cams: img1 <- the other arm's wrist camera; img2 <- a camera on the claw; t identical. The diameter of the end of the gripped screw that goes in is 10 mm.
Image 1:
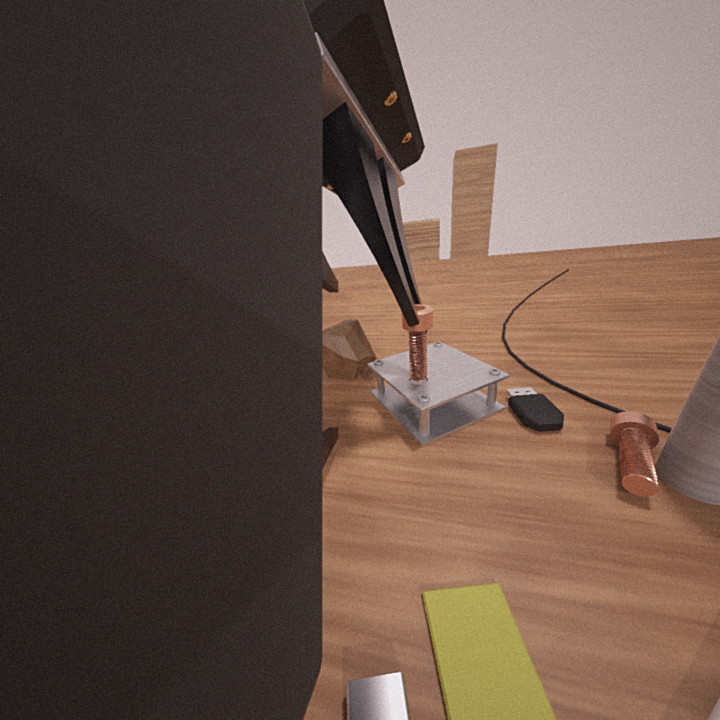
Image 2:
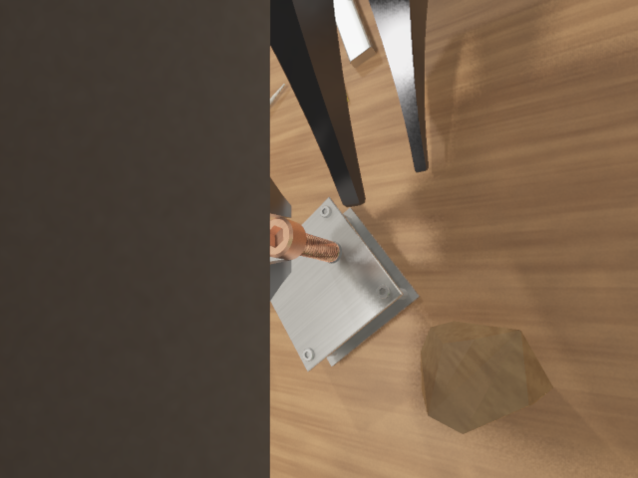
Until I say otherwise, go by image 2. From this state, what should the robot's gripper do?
It's lined up and straight, so push it straight in.
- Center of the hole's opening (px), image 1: (418,379)
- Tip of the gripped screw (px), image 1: (418,377)
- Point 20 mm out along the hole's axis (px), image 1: (417,346)
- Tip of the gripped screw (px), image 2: (330,251)
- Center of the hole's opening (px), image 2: (332,252)
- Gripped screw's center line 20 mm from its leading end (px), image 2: (305,245)
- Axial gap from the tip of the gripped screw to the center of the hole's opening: 1.3 mm
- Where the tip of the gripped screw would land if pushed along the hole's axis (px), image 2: (332,252)
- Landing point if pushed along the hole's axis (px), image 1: (418,379)

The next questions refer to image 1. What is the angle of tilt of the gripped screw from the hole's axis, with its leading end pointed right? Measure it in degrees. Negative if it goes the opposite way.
0
